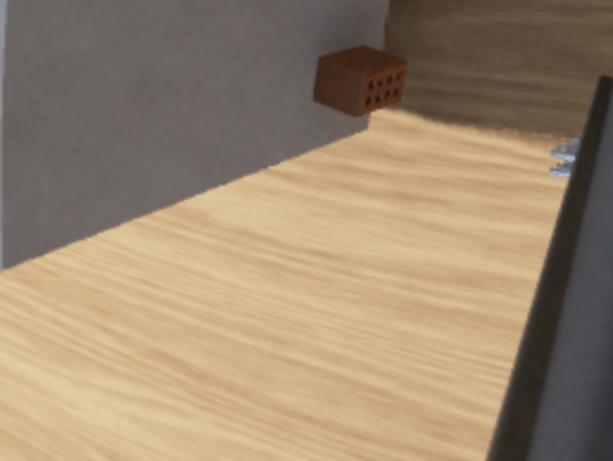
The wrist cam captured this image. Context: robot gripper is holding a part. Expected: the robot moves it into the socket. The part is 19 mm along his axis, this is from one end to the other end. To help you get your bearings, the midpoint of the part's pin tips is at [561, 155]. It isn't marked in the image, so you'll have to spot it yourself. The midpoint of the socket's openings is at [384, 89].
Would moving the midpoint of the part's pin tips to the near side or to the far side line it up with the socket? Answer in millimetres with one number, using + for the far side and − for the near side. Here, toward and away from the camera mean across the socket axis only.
-0.1

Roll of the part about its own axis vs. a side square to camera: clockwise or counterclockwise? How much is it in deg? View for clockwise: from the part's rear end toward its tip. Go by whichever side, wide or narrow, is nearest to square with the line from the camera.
counterclockwise, 19 degrees

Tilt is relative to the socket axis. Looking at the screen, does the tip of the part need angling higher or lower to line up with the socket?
Higher
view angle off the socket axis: 61 degrees
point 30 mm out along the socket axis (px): [560, 153]
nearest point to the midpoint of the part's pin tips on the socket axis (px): [561, 154]
